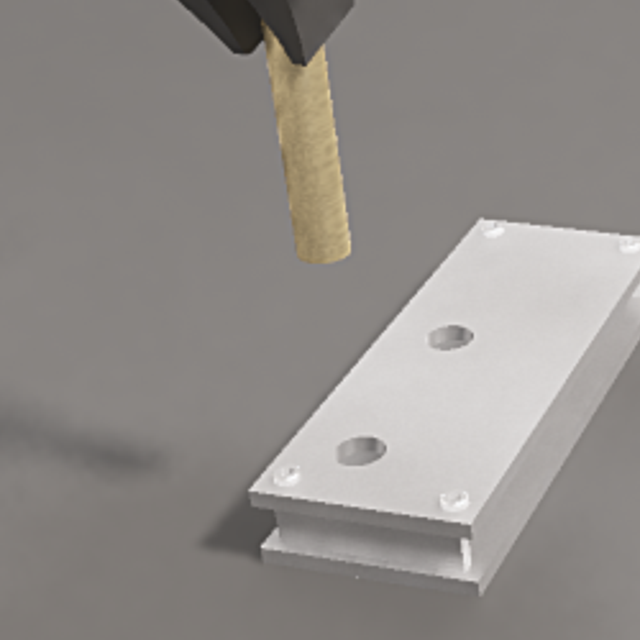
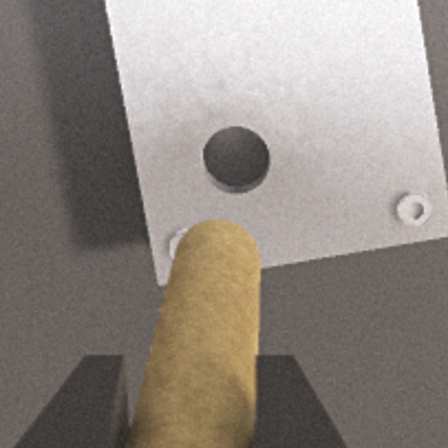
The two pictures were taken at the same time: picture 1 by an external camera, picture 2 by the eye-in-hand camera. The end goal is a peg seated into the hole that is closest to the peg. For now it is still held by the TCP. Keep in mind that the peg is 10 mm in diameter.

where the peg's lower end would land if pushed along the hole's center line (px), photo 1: (356, 448)
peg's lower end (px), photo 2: (216, 261)
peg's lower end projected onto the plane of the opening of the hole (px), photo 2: (228, 157)
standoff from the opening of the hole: 45 mm

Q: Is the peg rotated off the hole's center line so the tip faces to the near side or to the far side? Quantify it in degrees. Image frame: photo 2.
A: far side, 2°
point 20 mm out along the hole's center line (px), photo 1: (346, 367)
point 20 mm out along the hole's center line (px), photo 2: (232, 199)
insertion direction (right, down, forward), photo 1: [0.01, 0.85, 0.52]
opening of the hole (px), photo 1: (359, 451)

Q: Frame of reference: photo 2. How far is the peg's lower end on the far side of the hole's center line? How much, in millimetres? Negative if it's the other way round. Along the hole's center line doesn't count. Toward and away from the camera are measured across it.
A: 0

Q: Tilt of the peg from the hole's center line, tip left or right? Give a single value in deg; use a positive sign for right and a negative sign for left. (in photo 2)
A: 0
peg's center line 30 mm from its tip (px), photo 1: (302, 103)
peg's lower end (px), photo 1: (324, 251)

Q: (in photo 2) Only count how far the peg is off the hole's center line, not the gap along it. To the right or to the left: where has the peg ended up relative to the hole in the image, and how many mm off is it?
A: To the left, 1 mm

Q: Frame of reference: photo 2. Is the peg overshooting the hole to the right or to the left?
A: left
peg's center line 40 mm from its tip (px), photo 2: (195, 419)
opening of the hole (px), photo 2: (235, 160)
